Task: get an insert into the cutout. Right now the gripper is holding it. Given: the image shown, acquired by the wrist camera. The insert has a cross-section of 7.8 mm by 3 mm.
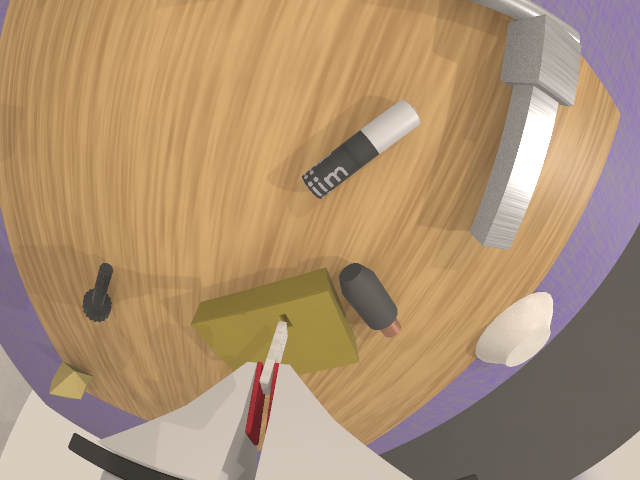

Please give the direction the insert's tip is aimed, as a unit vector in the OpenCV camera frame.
[0.11, -0.45, 0.89]
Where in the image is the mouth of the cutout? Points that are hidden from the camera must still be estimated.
(285, 321)
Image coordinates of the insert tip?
(283, 328)
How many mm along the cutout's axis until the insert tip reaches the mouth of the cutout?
10.9 mm
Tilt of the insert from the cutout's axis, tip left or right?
Right
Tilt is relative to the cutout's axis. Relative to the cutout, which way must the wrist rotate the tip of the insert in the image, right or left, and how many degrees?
Left, 8 degrees
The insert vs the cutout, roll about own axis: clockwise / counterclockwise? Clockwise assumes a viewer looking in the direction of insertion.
Clockwise
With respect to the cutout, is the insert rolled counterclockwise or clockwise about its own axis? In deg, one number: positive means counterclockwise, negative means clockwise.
-20
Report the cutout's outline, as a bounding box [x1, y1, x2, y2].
[278, 314, 292, 328]
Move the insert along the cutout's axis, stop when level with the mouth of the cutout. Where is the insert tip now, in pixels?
(285, 308)
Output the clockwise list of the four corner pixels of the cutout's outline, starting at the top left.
(278, 316), (285, 314), (292, 326), (285, 328)
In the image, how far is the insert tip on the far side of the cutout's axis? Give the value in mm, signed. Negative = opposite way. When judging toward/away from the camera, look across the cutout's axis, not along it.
-7.9
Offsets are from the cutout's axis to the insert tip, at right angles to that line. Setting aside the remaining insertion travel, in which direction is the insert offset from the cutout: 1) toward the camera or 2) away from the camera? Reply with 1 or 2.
1
